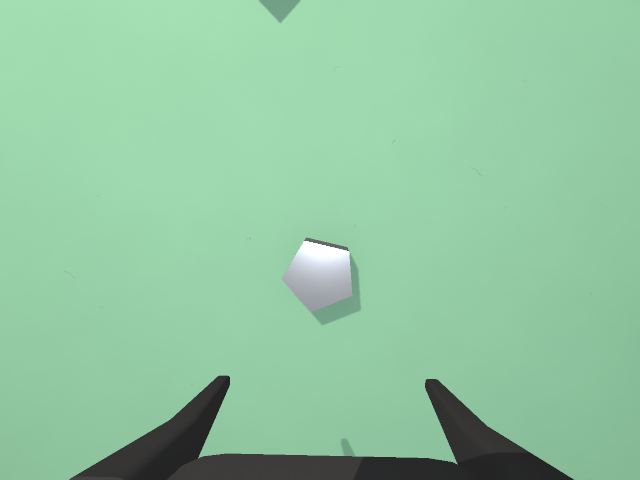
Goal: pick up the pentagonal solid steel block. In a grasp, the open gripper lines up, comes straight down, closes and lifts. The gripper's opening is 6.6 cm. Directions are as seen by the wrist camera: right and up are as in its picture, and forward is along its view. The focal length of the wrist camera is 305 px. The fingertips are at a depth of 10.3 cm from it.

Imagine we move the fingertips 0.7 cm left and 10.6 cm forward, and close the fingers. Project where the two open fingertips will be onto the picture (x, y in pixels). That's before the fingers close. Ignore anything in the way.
(265, 310) and (361, 311)

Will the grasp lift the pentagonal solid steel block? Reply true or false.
false

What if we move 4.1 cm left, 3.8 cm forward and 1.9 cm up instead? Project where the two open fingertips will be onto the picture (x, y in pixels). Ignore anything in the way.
(164, 303) and (306, 304)

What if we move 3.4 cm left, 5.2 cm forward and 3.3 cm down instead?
(194, 397) and (323, 400)
